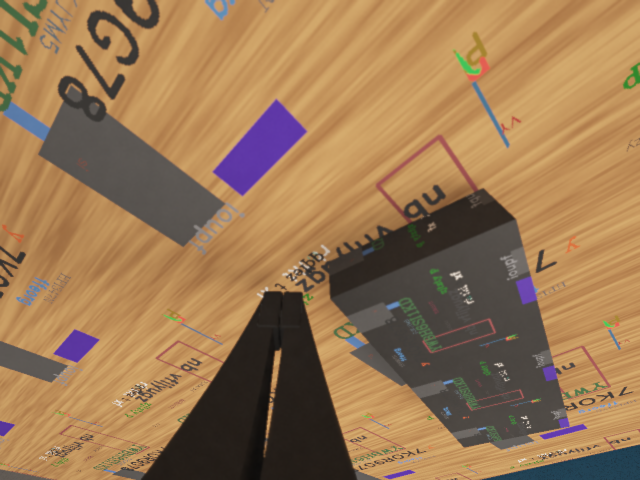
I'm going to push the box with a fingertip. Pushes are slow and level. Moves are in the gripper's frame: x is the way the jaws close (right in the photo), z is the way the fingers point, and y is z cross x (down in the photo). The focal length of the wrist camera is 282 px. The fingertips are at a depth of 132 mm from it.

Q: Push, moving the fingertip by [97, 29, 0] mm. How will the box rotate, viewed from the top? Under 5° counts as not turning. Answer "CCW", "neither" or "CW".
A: CW

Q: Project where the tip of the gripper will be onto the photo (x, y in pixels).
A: [469, 343]

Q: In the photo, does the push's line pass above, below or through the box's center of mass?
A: Above it

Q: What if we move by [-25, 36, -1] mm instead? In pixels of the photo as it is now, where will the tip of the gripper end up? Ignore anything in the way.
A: [241, 348]
